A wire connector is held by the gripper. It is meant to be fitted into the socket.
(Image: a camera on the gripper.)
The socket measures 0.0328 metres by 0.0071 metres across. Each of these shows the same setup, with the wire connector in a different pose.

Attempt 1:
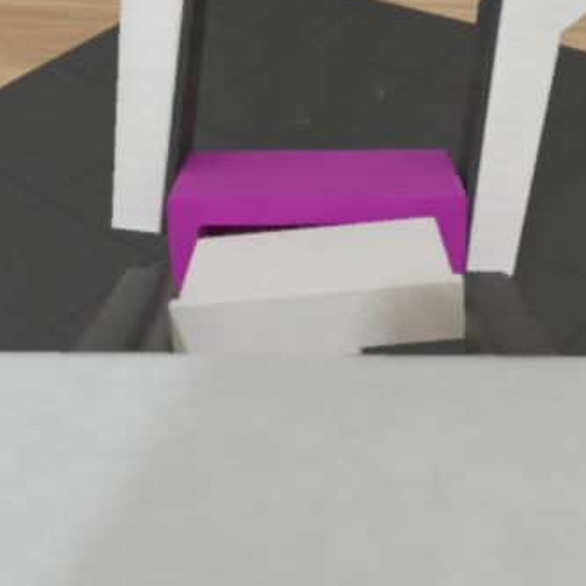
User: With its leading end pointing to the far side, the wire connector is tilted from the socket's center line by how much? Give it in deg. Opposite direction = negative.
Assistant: 0
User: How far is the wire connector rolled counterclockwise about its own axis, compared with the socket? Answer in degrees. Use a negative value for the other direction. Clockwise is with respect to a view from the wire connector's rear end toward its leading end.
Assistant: +5
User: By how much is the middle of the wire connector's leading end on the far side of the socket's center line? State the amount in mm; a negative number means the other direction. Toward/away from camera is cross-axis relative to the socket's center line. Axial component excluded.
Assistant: -0.1
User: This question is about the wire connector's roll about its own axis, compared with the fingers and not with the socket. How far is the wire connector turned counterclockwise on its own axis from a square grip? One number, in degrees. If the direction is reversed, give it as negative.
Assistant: +6
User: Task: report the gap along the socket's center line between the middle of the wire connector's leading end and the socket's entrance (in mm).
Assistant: 1.1

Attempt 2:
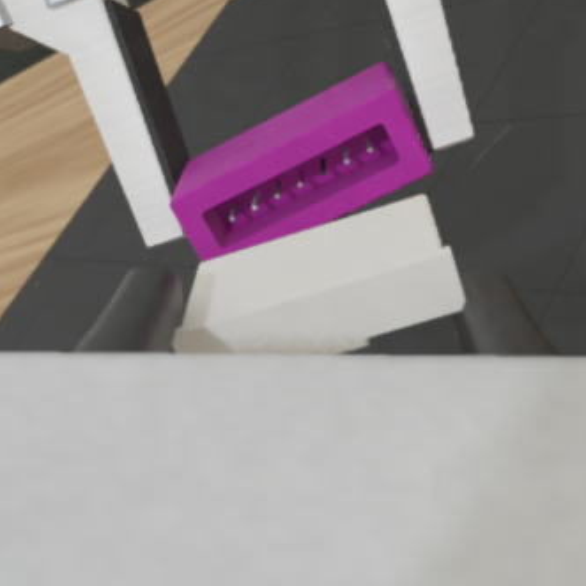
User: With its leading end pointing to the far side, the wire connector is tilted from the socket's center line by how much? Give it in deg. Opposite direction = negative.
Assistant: 0
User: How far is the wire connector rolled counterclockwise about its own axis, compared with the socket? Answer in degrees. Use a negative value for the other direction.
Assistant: -9
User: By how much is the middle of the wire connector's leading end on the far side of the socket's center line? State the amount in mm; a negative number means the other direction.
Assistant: +0.6
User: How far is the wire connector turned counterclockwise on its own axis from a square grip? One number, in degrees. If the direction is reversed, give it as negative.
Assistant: +19
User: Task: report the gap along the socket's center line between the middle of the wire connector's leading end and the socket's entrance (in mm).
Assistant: 26.9

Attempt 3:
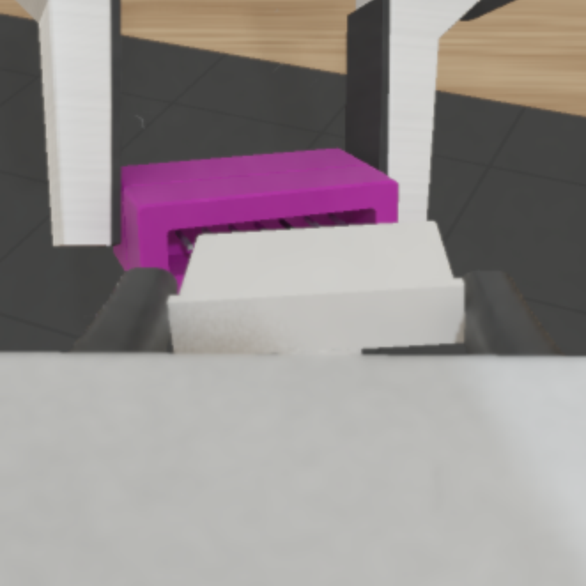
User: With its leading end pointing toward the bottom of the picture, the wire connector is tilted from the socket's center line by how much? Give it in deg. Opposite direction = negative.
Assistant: -2
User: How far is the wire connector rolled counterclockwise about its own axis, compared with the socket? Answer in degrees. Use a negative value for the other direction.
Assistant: +4
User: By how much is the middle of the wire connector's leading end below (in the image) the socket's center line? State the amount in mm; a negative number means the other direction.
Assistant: -2.9
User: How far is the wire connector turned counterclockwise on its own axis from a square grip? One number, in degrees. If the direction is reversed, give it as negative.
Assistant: +4
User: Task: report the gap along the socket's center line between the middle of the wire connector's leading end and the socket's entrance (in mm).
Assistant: 14.6

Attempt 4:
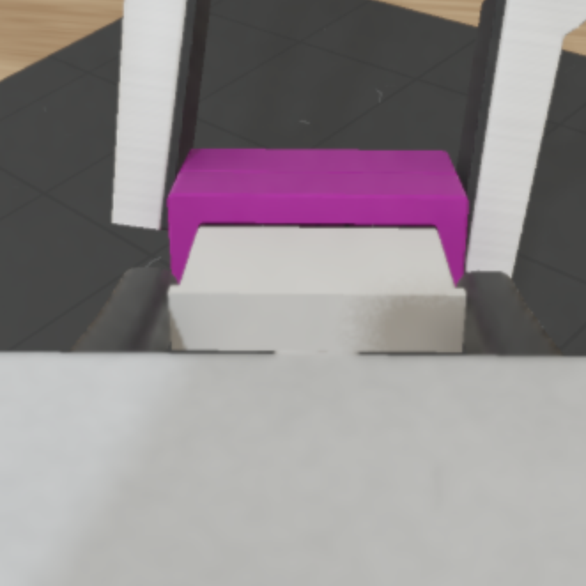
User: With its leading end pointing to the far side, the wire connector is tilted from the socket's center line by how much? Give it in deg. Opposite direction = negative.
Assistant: 0
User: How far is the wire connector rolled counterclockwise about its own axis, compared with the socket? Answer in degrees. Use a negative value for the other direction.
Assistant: 0
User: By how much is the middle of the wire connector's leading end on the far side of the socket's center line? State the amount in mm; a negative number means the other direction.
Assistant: 0.0
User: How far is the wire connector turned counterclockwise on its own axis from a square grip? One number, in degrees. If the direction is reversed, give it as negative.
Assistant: 0
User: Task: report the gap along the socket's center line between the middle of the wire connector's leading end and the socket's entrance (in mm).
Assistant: 1.2

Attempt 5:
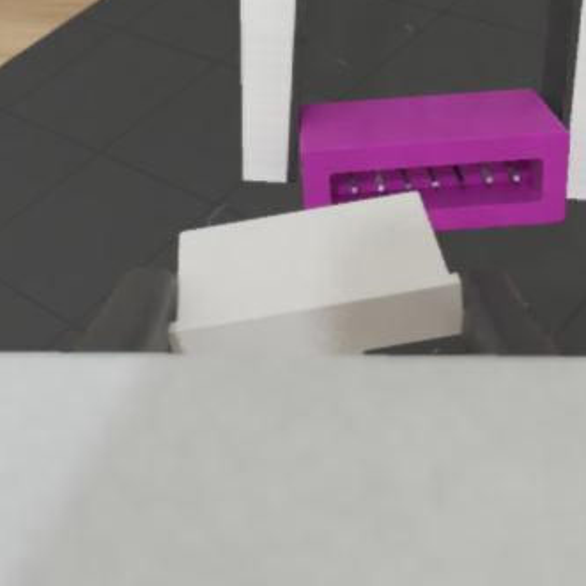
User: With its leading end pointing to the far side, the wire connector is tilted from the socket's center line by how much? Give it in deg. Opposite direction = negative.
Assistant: -7
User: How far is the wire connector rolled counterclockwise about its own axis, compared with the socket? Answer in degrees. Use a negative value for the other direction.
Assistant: +5
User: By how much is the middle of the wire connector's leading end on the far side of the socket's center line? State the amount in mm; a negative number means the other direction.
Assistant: -6.5
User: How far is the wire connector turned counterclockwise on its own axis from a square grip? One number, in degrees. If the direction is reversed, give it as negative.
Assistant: +9
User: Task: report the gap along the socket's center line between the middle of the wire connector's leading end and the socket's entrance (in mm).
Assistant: 19.5

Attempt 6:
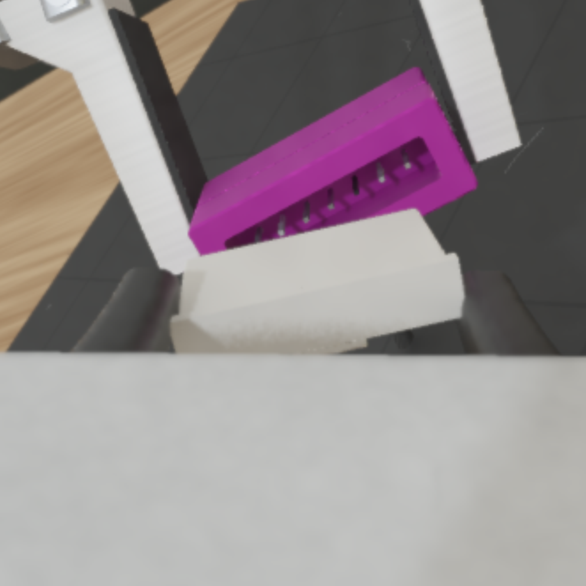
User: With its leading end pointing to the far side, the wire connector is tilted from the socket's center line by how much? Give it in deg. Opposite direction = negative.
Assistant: +3
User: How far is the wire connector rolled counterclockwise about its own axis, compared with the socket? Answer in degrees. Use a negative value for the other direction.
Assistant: -18
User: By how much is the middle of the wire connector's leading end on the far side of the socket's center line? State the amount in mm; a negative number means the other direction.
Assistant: +3.2
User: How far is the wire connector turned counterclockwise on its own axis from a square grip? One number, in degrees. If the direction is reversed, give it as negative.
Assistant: +12
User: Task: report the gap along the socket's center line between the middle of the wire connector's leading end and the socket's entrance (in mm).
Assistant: 10.5

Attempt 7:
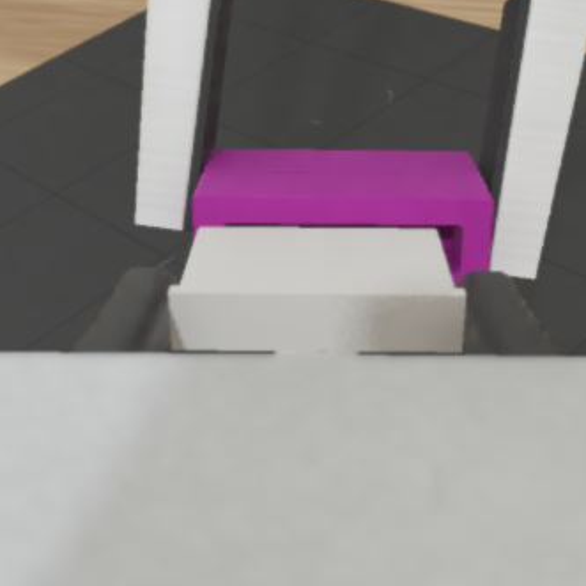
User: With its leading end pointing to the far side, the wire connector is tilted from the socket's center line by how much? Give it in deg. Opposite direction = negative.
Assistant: 0
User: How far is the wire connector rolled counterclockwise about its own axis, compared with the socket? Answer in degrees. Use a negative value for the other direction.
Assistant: 0
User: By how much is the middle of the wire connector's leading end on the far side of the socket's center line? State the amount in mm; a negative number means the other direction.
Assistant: -0.1
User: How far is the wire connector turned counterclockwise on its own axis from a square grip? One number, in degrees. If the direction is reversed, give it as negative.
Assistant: 0
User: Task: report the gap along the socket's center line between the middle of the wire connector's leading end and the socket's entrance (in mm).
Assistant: 0.8

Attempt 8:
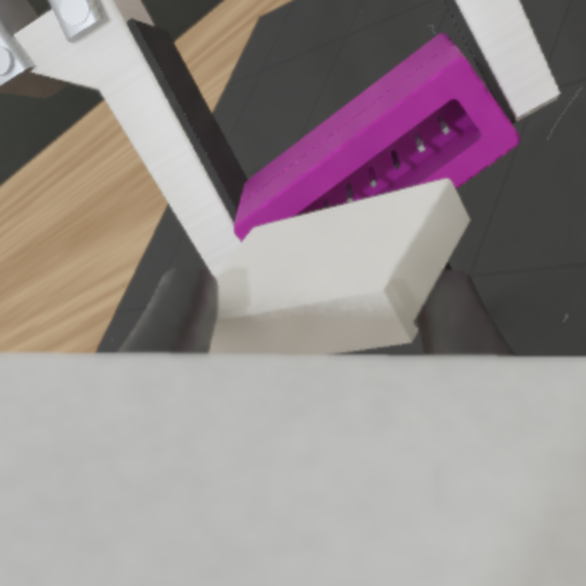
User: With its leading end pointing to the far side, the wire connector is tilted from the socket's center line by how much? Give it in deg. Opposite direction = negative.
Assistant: -15
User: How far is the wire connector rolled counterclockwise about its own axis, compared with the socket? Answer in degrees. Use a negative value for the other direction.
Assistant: -11
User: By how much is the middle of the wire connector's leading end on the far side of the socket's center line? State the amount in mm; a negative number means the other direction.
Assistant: +1.6
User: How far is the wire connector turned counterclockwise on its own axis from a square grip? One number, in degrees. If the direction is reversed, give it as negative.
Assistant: +31
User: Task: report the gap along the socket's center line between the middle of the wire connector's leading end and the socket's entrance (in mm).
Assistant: 11.1
